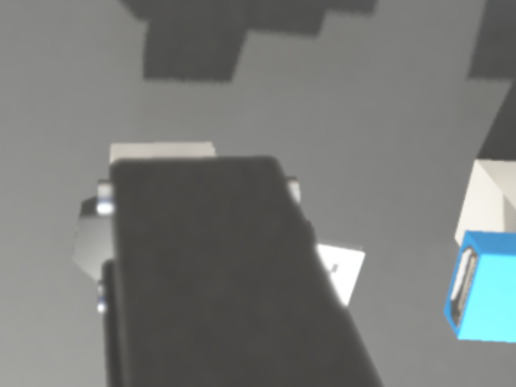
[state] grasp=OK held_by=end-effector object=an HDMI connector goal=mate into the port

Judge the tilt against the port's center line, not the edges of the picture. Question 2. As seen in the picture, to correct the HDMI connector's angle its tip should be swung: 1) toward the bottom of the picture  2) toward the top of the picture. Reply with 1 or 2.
2

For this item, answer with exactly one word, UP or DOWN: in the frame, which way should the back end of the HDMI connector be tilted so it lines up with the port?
DOWN

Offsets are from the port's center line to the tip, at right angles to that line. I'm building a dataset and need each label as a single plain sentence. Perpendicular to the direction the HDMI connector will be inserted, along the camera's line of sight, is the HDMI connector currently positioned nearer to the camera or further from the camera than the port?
It is positioned nearer to the camera.

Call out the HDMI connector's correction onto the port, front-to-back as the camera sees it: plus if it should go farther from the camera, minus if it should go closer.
+3.3 mm
